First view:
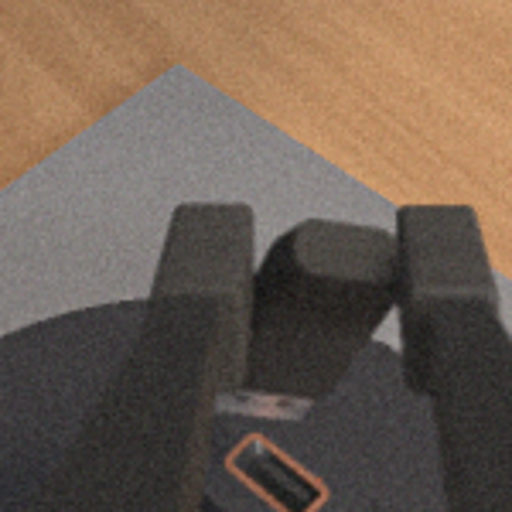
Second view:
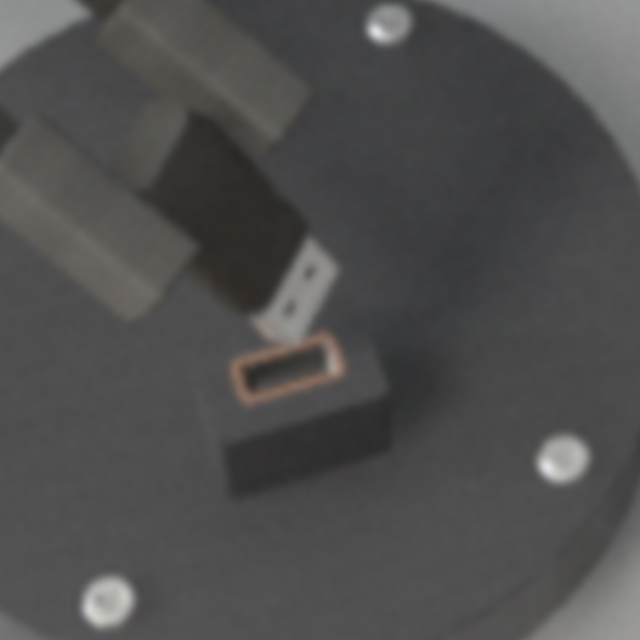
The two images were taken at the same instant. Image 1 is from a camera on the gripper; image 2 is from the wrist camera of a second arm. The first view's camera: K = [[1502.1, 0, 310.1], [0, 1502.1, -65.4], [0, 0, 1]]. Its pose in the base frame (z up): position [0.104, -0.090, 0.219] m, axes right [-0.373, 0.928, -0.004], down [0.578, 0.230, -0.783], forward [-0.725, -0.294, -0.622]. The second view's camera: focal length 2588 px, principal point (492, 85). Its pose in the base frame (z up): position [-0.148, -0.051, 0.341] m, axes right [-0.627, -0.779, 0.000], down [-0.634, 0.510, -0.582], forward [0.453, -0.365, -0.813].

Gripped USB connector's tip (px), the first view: (254, 398)
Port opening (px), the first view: (276, 477)
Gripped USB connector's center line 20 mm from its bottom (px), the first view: (291, 340)
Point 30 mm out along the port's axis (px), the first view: (271, 338)
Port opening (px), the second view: (287, 368)
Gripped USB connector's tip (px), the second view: (303, 303)
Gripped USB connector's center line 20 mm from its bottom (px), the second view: (239, 237)
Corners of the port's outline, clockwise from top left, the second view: (237, 366), (326, 339), (337, 370), (247, 397)
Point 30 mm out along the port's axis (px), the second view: (271, 247)
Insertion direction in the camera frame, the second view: [0.00, 0.58, 0.81]
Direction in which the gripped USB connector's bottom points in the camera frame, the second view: [0.33, 0.47, 0.82]
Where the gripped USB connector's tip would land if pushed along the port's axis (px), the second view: (310, 360)
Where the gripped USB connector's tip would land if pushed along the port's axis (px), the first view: (257, 463)
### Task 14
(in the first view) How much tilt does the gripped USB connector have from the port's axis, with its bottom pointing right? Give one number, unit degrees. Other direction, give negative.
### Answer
-13
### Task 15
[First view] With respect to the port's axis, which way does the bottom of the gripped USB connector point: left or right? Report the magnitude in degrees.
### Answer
13 degrees left
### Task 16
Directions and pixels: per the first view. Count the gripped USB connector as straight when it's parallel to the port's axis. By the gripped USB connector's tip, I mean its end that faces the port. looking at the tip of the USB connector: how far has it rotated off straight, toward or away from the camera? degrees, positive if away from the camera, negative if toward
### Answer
+15°
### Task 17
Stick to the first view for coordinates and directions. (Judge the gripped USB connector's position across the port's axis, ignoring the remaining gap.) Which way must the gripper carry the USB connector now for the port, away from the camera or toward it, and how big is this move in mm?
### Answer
Toward the camera, 2.2 mm.
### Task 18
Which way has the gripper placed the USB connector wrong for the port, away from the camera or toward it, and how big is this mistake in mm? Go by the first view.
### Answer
Away from the camera, 2.2 mm.
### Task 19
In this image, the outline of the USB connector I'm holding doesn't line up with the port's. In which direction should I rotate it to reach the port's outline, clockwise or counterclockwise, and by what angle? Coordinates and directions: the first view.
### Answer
Clockwise, 41°.
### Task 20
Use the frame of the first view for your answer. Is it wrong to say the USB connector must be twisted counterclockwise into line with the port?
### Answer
Yes
